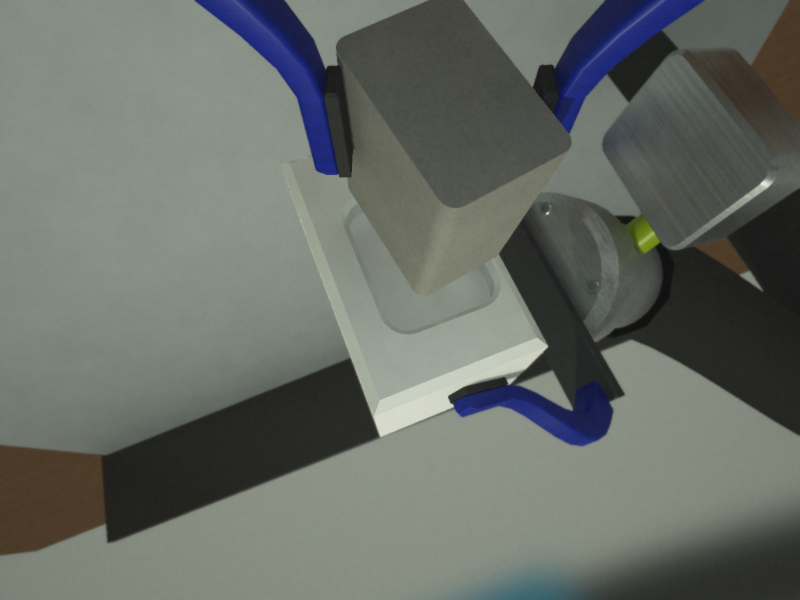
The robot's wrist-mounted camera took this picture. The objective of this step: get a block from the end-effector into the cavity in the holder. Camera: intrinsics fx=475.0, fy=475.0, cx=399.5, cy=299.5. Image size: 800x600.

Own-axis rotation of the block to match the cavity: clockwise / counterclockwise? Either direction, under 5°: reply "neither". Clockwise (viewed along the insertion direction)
Clockwise
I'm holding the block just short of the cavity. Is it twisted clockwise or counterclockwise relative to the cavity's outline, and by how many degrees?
Counterclockwise, 10 degrees.
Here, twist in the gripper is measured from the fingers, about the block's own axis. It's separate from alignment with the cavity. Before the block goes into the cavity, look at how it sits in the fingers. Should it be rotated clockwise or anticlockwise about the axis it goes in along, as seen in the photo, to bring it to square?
It should be rotated clockwise.
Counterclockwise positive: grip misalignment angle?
+31°
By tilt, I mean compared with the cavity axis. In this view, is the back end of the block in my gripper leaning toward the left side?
No
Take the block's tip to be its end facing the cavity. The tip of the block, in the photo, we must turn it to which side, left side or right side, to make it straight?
right
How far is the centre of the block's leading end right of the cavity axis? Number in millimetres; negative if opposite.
0
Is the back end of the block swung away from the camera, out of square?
No
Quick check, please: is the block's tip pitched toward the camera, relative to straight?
No
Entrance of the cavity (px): [418, 248]
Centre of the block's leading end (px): [423, 216]
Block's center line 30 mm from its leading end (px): [442, 132]
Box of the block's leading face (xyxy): [343, 140, 504, 300]
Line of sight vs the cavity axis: 29°
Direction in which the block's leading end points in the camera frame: [-0.06, 0.29, 0.96]
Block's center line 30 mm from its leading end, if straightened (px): [432, 117]
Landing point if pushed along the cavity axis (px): [420, 248]
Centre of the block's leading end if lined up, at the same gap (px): [421, 216]
